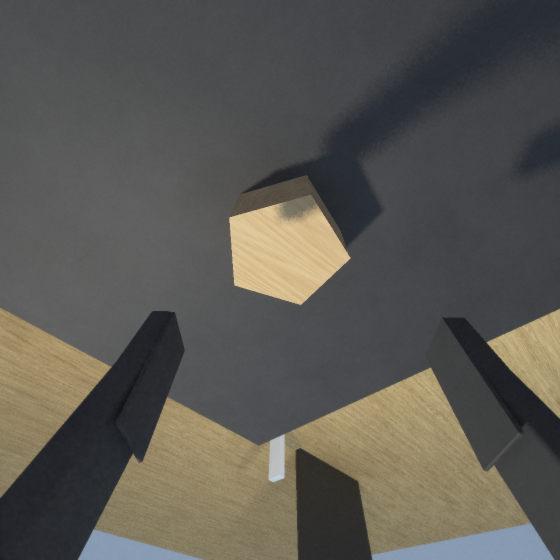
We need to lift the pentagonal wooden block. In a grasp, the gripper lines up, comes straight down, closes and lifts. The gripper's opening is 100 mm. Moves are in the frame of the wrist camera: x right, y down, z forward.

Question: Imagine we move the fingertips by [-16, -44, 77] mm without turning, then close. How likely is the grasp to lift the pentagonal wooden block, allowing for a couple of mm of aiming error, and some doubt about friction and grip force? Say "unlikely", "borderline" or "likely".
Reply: borderline

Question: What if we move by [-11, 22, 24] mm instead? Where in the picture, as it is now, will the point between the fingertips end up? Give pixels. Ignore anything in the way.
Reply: [279, 370]

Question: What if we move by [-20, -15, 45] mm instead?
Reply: [263, 292]

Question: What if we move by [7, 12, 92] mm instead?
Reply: [303, 327]

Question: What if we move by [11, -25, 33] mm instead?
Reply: [322, 272]

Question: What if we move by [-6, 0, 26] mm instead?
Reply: [289, 324]

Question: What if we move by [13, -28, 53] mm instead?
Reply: [319, 268]

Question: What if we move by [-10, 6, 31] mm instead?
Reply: [281, 334]
